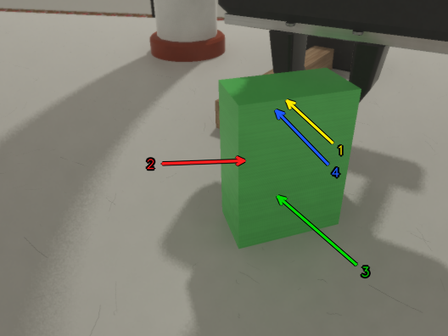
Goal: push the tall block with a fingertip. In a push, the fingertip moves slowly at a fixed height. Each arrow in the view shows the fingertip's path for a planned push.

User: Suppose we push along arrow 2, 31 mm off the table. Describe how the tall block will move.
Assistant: It slides, and turns clockwise by about 10° (seen from above).
